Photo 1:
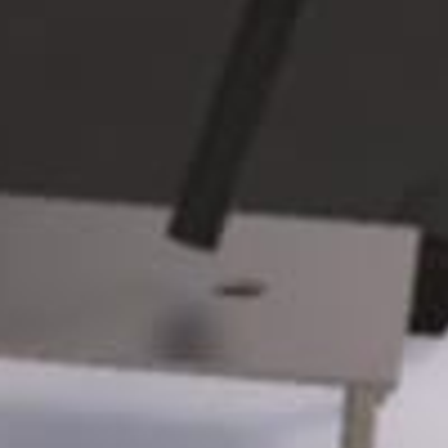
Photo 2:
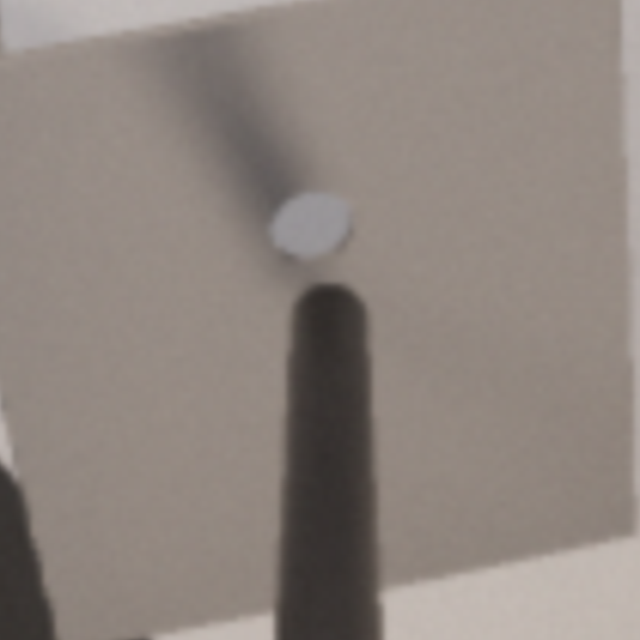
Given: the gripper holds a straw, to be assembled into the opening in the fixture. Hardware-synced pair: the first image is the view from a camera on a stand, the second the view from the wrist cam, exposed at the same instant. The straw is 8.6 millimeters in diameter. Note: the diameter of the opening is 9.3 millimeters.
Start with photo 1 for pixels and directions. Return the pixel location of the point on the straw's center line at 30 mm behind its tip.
[253, 62]
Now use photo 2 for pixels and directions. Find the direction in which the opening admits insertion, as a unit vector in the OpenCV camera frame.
[-0.19, -0.49, 0.85]
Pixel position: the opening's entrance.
[313, 228]
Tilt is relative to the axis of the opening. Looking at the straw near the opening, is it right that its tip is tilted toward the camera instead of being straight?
No
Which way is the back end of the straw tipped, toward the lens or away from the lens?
Toward the lens
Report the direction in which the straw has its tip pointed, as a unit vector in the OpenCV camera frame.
[0.00, -0.27, 0.96]
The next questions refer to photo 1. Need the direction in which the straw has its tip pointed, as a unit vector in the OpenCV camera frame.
[-0.31, 0.91, 0.28]
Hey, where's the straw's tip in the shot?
[190, 242]
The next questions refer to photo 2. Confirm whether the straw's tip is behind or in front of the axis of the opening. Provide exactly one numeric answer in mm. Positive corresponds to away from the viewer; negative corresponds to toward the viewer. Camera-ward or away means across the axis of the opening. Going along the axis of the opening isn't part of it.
8
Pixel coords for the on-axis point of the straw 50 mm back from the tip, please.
[329, 515]
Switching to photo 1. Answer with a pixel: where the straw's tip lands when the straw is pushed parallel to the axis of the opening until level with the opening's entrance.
[188, 282]
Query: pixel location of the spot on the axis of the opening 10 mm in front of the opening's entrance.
[240, 227]
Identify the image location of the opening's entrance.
[237, 286]
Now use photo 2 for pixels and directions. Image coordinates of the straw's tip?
[329, 319]
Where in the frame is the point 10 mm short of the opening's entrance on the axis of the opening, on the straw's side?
[330, 277]
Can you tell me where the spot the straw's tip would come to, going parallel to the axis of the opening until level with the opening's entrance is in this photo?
[317, 286]
